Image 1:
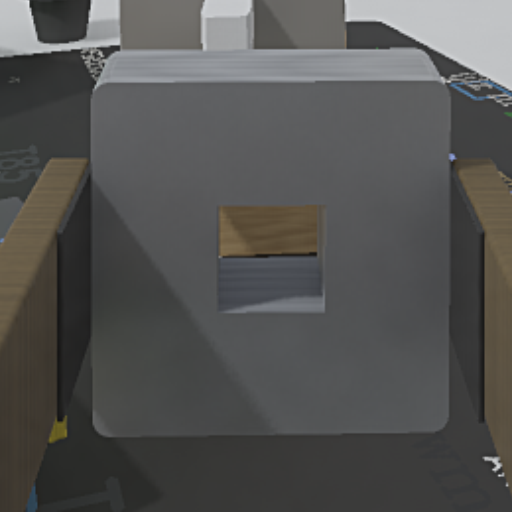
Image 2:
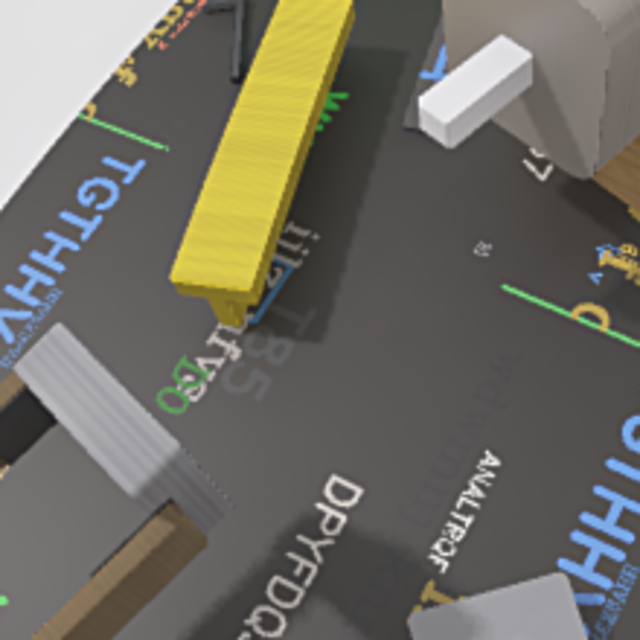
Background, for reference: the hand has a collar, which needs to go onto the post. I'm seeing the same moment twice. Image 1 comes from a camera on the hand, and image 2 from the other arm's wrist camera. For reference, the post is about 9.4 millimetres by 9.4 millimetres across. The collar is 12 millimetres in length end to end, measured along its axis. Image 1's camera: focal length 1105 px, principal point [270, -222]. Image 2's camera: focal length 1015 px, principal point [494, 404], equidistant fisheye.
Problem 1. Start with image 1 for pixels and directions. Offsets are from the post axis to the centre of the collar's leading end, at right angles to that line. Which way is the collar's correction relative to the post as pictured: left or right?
Left
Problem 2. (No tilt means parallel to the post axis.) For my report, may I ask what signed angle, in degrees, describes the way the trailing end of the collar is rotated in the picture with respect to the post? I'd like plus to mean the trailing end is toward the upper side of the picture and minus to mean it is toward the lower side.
-1.8°
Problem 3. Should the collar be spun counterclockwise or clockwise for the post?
Counterclockwise
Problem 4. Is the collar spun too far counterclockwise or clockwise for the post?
Clockwise
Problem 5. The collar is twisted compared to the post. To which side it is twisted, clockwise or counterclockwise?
Clockwise
